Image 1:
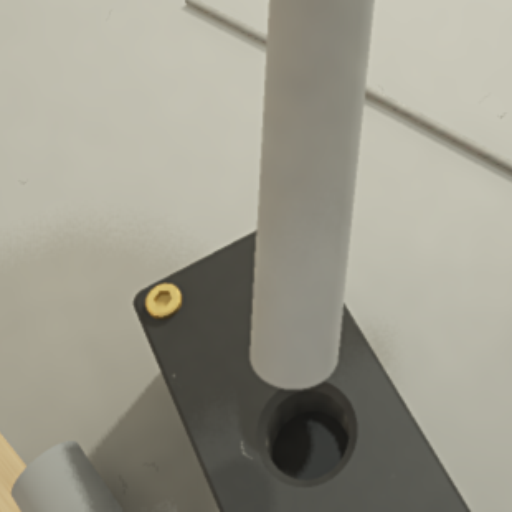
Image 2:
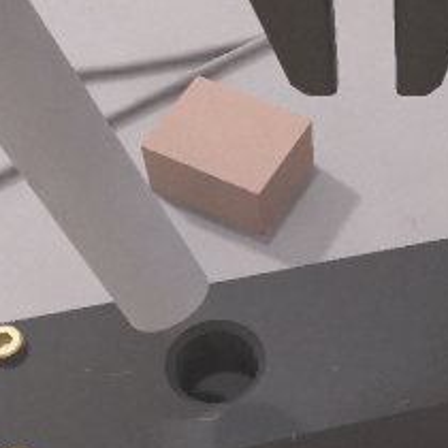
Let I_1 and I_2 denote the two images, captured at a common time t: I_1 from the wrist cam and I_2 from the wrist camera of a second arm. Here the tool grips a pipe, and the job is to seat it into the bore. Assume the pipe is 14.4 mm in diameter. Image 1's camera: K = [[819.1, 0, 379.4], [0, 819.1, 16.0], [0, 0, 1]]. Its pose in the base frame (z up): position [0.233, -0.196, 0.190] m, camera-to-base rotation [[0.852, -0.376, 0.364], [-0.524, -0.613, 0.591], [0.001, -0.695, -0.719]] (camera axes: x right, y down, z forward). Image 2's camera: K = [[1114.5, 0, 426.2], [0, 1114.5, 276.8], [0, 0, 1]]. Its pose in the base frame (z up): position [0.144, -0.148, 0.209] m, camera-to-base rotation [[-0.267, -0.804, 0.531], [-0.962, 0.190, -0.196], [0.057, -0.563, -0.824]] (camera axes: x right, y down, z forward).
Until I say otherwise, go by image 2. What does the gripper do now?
Swing the pipe's tail end 17.0° right and 18.8° to the near side, pivoting on its tip. Move the pipe 5 mm right and 2 mm to the near side. Then guide it straight in.

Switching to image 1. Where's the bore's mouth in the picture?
(307, 430)

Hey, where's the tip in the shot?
(294, 354)

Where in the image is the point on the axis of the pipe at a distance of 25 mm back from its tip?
(304, 228)

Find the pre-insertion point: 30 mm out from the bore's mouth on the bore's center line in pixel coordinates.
(294, 364)

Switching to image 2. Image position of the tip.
(168, 298)

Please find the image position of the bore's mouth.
(215, 362)

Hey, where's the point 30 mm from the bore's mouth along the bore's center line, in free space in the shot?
(196, 265)

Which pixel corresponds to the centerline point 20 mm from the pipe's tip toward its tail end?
(106, 209)

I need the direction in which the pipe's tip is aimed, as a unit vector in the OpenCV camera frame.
[0.32, 0.69, 0.65]

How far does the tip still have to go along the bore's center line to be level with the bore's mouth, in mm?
20 mm

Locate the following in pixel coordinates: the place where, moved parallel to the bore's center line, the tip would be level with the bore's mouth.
(183, 359)

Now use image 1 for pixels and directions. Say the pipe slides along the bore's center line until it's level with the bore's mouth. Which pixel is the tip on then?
(302, 397)
